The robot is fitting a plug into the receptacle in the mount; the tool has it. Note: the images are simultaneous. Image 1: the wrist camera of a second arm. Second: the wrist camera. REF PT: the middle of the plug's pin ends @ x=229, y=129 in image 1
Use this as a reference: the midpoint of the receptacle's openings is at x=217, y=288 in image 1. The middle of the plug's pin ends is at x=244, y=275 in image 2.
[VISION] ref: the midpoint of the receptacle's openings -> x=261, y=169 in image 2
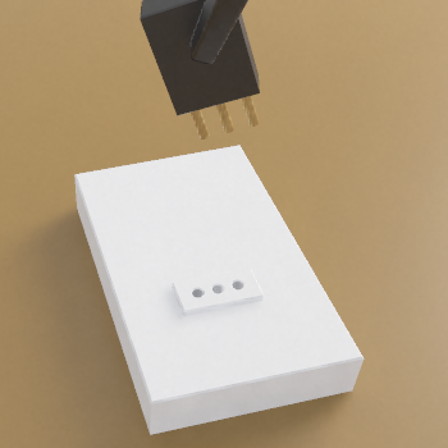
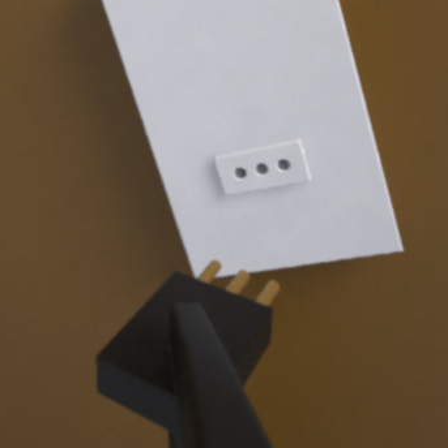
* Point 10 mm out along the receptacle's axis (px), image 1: x=221, y=259
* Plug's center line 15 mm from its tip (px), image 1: x=208, y=68
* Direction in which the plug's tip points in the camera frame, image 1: [0.38, 0.62, 0.69]
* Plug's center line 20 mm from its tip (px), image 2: x=186, y=350
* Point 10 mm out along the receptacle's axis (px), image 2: x=259, y=189
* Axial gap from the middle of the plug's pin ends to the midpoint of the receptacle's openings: 44.8 mm
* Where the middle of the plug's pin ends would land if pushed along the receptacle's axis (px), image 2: x=256, y=160
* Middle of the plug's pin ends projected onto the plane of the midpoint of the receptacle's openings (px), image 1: x=212, y=281

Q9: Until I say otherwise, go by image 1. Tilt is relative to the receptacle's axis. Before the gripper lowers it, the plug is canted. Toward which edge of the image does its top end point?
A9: Left

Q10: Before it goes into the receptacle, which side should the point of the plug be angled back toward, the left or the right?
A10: It should be angled back toward the left.

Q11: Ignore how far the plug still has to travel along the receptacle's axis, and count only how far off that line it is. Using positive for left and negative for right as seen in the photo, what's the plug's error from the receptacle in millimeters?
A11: +1.5 mm

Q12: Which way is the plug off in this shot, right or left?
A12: It's off to the left.

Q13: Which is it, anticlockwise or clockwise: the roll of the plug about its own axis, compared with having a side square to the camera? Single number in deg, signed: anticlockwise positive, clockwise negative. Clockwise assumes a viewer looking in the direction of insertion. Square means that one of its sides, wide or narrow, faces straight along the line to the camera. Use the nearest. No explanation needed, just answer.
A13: -10

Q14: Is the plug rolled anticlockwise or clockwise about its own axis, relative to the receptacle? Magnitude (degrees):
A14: Clockwise, 19°

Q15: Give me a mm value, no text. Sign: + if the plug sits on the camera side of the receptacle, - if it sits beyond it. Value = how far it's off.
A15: -2.1

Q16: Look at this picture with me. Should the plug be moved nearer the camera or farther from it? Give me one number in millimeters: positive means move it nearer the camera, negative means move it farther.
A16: +2.1 mm

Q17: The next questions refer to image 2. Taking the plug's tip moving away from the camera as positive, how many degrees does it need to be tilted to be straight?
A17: 2°

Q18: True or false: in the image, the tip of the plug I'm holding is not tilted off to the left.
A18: True

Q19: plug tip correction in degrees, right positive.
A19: -20
